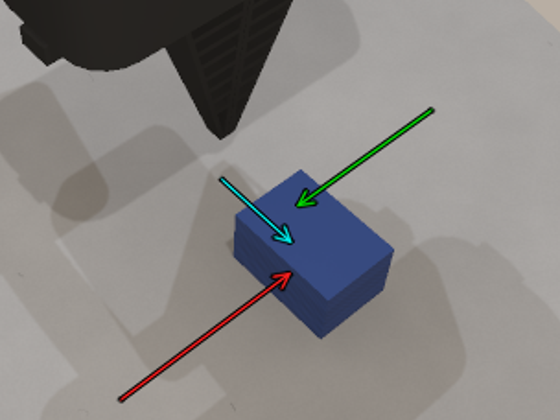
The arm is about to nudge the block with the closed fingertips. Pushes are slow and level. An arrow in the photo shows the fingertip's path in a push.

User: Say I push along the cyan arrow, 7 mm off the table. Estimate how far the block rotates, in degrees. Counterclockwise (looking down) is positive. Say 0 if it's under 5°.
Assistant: 0
